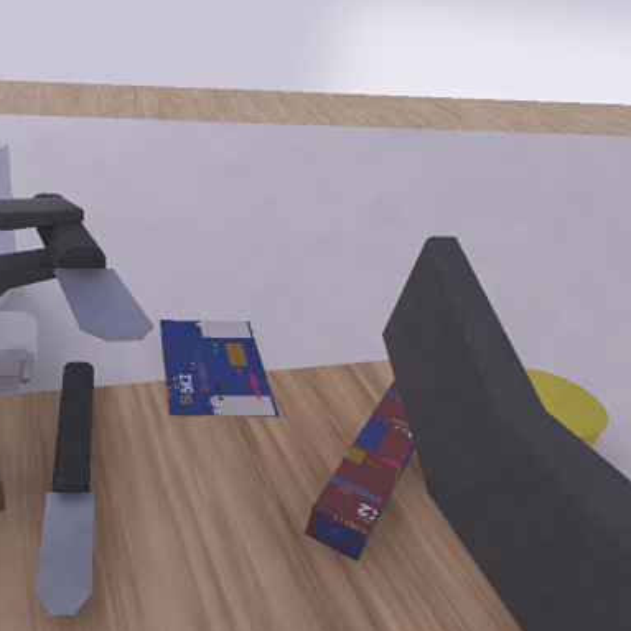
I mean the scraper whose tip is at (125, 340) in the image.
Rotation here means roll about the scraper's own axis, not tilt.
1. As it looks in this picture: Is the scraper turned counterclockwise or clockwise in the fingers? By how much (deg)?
Clockwise, 5°
